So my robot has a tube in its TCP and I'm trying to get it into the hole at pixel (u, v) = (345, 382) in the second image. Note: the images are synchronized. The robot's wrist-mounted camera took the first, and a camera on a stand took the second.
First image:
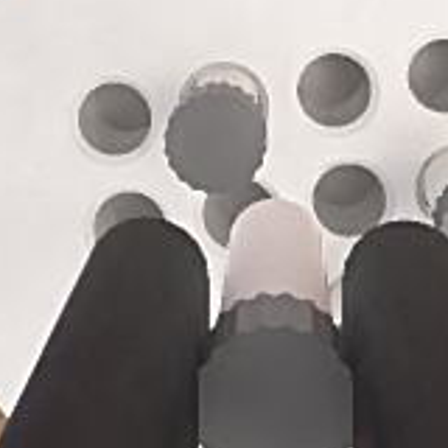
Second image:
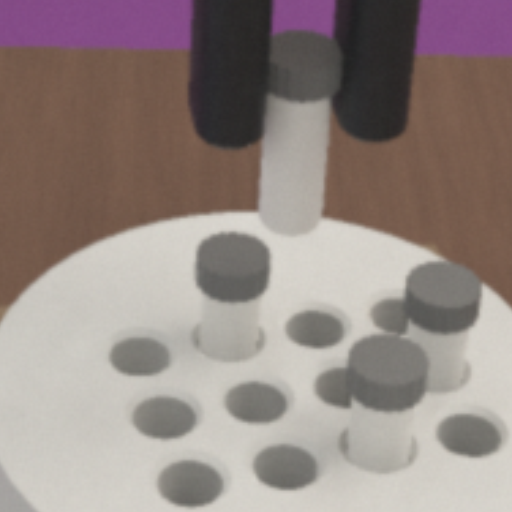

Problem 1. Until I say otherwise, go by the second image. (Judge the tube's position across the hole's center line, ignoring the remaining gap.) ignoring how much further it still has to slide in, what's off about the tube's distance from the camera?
it's too far
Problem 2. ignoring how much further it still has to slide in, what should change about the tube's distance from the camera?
make it closer
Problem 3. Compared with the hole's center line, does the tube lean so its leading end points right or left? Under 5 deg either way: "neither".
neither
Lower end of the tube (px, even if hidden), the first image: (275, 242)
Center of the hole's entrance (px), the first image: (349, 203)
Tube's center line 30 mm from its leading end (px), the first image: (275, 358)
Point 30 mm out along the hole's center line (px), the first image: (366, 278)
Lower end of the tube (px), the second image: (289, 219)
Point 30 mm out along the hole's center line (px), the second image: (357, 264)
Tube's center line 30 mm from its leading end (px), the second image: (299, 90)
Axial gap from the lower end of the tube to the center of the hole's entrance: 36.2 mm
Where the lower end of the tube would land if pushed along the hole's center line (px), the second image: (278, 362)
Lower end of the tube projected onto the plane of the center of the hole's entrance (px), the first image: (275, 159)
